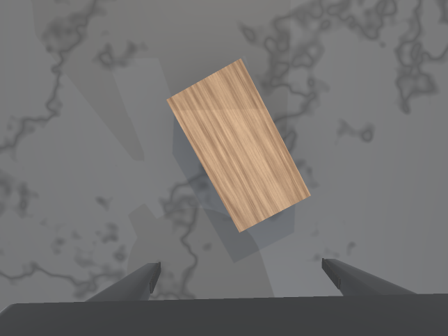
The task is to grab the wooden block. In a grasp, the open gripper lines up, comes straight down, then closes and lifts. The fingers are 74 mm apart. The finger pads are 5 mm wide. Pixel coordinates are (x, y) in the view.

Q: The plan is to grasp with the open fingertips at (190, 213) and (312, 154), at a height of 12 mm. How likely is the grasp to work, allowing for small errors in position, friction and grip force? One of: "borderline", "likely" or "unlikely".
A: likely
